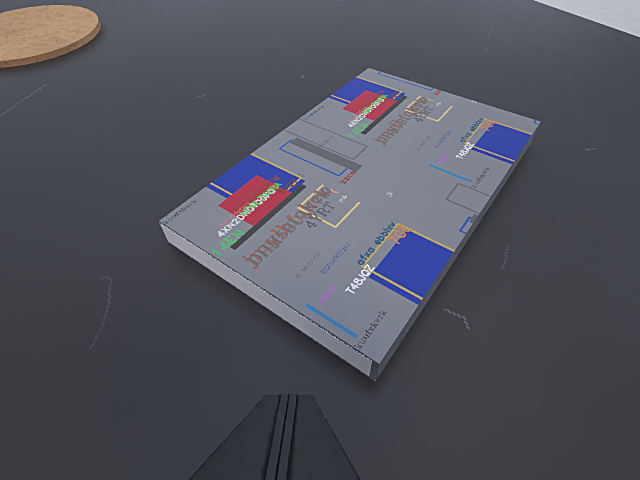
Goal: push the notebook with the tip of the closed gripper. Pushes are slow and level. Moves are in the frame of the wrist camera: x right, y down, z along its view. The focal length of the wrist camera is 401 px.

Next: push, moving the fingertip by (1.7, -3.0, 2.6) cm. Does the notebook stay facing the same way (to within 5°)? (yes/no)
yes

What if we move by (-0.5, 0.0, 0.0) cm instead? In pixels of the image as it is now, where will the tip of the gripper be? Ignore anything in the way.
(272, 404)

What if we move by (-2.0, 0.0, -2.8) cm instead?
(172, 463)

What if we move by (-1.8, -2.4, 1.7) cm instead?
(234, 301)

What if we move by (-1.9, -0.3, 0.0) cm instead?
(217, 393)
